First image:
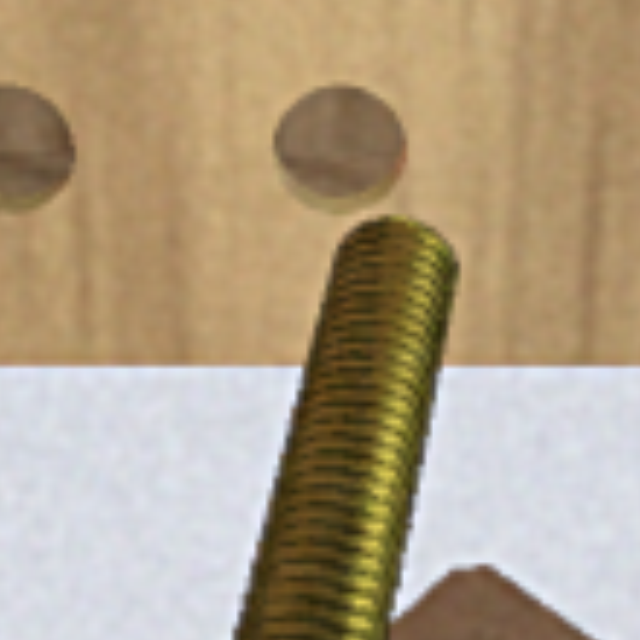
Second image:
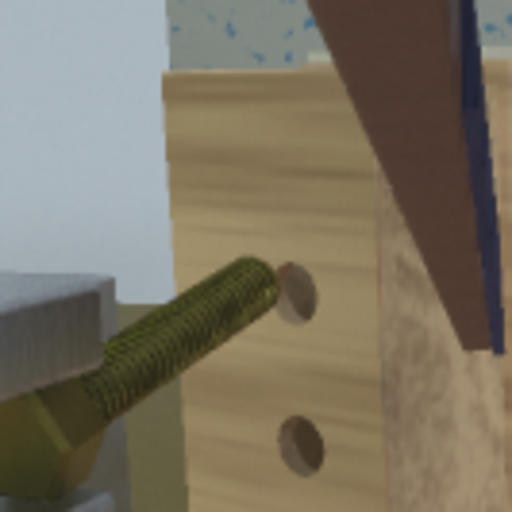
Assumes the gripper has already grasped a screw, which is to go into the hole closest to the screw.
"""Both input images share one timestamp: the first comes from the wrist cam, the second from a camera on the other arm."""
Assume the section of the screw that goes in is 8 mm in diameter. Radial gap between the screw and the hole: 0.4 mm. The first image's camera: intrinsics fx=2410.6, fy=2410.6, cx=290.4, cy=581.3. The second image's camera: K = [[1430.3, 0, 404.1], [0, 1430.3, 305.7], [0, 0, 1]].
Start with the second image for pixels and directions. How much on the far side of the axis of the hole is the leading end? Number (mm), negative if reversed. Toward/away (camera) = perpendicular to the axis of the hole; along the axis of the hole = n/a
-4.3
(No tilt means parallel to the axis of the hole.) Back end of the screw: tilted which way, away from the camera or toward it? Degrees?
Toward the camera, 11.8°
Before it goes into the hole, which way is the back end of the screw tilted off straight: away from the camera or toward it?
The back end is tilted 11.8° toward the camera.
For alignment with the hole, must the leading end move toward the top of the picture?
no
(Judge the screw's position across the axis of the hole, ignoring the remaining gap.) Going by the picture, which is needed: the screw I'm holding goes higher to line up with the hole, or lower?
lower
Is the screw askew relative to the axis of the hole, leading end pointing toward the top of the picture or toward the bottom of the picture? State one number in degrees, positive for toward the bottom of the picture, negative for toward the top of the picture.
-12.2
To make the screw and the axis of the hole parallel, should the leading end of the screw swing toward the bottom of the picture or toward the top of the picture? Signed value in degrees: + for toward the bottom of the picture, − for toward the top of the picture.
12.2
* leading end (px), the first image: [396, 265]
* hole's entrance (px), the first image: [339, 150]
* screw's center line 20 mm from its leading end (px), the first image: [348, 476]
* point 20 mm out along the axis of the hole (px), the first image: [342, 264]
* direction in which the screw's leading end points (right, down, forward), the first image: [0.16, -0.68, 0.72]
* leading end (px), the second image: [254, 284]
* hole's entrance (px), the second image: [293, 294]
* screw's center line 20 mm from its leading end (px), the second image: [171, 339]
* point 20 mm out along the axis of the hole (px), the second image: [184, 319]
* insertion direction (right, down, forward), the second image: [0.62, -0.17, 0.77]
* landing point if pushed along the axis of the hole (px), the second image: [311, 271]
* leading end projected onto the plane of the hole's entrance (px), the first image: [391, 204]
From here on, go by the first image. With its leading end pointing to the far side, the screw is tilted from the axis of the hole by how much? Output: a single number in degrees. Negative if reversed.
-13.8
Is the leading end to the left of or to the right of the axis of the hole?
right
